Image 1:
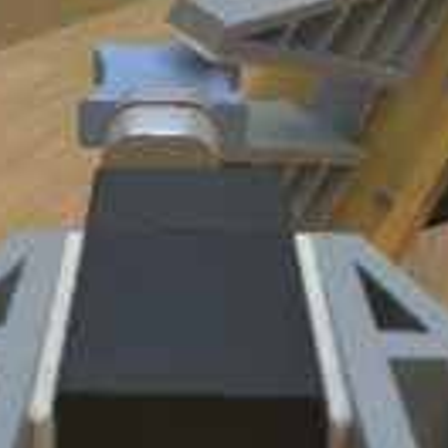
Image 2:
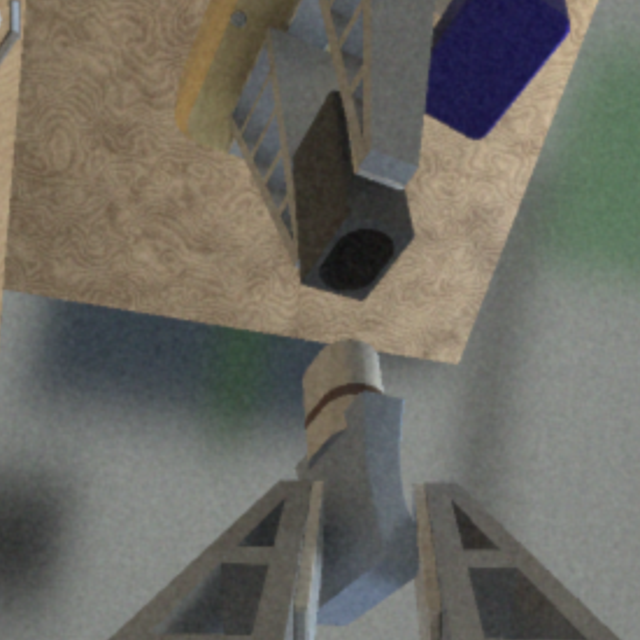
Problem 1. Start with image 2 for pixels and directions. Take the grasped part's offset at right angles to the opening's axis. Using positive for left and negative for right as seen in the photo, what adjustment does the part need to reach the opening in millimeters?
-5.4 mm
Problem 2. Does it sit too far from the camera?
Yes.
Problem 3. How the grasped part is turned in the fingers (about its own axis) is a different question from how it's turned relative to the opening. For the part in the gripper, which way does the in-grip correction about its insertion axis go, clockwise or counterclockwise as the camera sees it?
counterclockwise
